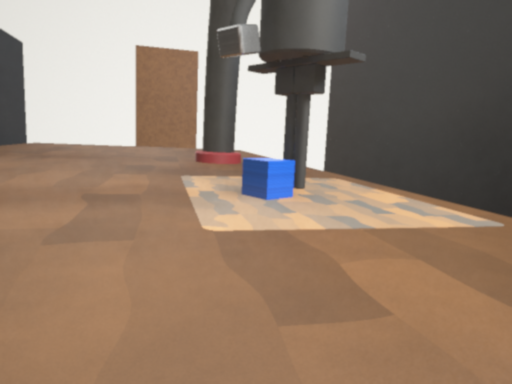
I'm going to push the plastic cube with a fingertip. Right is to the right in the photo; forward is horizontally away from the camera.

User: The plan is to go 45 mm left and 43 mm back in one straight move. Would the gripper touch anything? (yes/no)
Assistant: yes
